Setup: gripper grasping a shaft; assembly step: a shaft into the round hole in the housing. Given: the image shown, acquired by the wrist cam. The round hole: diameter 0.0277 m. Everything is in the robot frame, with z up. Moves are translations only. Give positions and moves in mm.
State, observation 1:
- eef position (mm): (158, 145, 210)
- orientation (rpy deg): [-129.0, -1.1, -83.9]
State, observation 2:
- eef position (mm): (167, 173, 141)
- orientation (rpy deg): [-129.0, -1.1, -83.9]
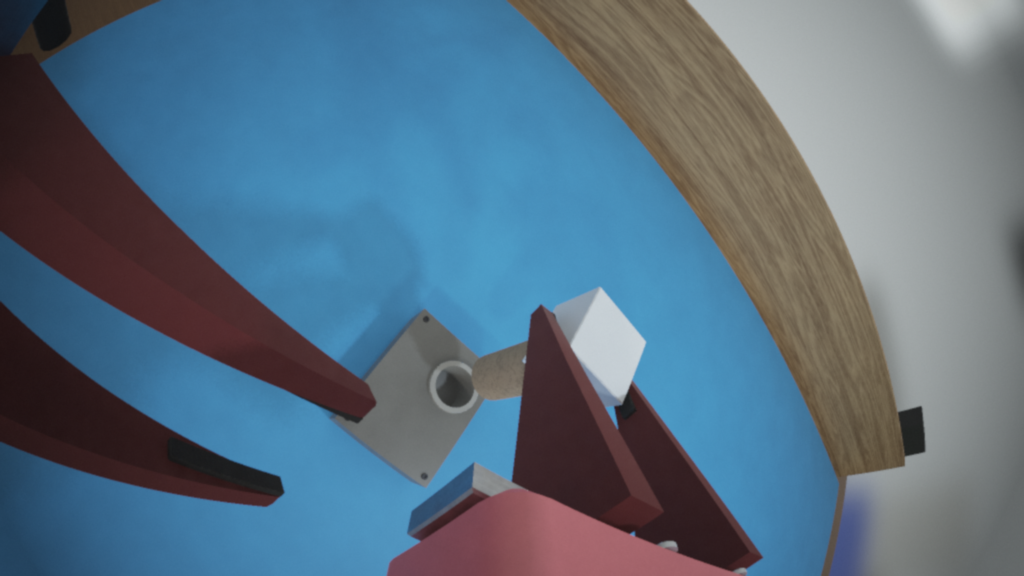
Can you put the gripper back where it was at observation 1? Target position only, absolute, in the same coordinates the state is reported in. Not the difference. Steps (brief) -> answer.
Now at (167, 173, 141)
Move by (-9, -28, 69)
x: 167 - 9 = 158
y: 173 - 28 = 145
z: 141 + 69 = 210
Answer: (158, 145, 210)
